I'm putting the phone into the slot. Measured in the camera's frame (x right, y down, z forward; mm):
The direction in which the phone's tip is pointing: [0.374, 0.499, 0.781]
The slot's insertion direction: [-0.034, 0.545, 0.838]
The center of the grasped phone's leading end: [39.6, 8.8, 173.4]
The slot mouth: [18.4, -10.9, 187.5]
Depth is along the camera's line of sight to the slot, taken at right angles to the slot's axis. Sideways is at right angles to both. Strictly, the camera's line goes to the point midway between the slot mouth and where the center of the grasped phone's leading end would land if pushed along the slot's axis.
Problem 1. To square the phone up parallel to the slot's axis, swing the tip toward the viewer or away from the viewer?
Toward

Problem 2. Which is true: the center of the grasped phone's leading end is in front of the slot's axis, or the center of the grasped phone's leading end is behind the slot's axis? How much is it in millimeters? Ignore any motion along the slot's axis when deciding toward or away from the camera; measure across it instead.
16 mm in front

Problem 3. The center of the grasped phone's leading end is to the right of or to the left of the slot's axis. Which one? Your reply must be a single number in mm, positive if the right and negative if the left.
28

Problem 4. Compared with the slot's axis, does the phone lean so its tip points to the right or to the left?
Right
